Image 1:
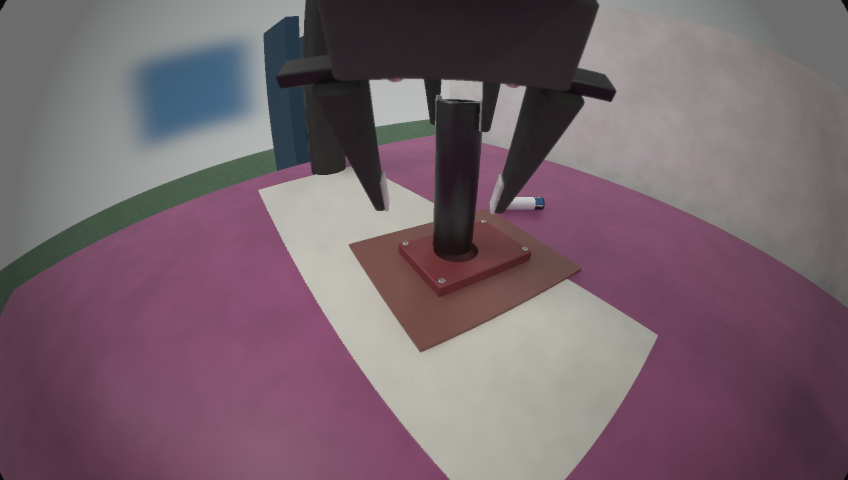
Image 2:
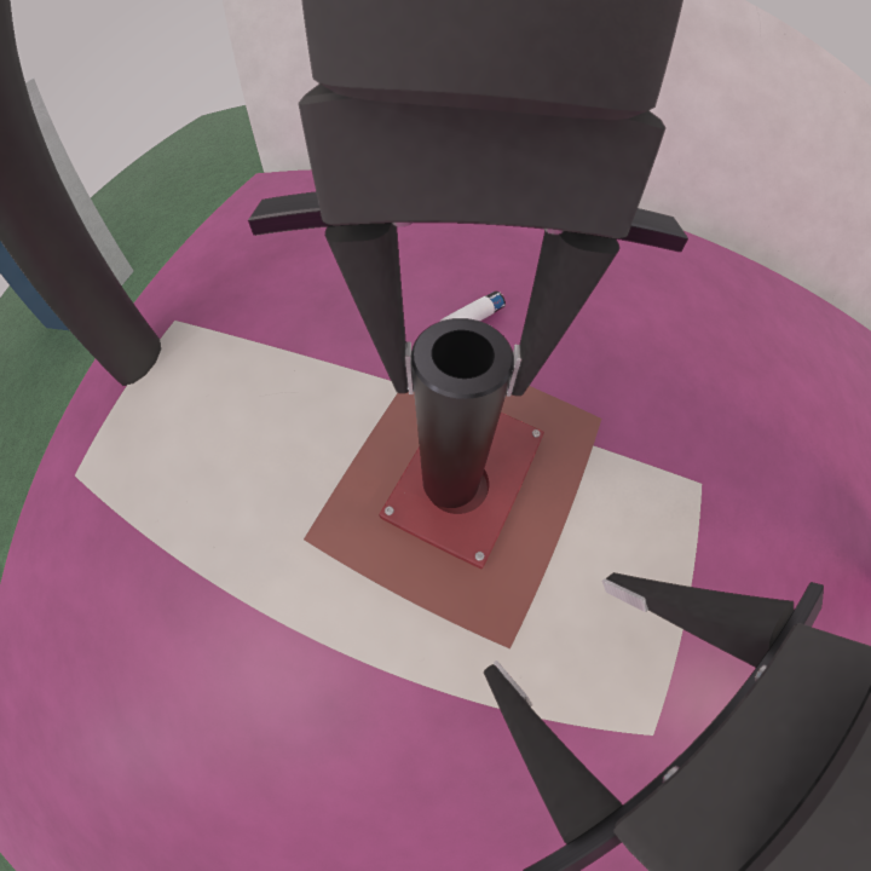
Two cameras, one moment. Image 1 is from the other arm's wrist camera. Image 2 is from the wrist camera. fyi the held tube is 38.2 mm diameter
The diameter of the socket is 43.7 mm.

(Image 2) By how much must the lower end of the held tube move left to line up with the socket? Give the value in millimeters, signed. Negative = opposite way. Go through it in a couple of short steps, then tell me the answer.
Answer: Bottom at (450, 481), socket at (457, 483)
Gap along the axis ≈ 3.6 mm
Pushed straight in, it lands at (450, 482)
Its miss has a component of 6.6 px left
Scale that way ≈ 1.47 px/mm
Offset = 6.6 / 1.47 = 4.5 mm
Final answer: -4.5
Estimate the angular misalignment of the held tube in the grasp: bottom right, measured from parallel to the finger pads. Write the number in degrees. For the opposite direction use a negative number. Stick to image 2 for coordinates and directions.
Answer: 0
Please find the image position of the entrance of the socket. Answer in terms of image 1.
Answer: (455, 249)
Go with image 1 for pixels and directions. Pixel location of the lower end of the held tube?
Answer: (452, 244)
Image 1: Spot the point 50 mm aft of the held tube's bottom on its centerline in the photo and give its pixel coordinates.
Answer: (455, 197)
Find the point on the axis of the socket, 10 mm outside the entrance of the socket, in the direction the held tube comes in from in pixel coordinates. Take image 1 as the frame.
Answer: (456, 240)
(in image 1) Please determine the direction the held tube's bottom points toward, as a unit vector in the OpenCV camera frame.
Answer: [-0.01, 0.85, 0.52]
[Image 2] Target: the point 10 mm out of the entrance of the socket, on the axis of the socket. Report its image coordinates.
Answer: (458, 478)
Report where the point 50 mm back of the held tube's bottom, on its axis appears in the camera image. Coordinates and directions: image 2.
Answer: (454, 450)
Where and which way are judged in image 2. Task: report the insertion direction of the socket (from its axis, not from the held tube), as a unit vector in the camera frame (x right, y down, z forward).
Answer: [-0.01, 0.45, 0.89]
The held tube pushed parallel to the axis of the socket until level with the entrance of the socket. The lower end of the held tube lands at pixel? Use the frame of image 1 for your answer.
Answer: (452, 247)
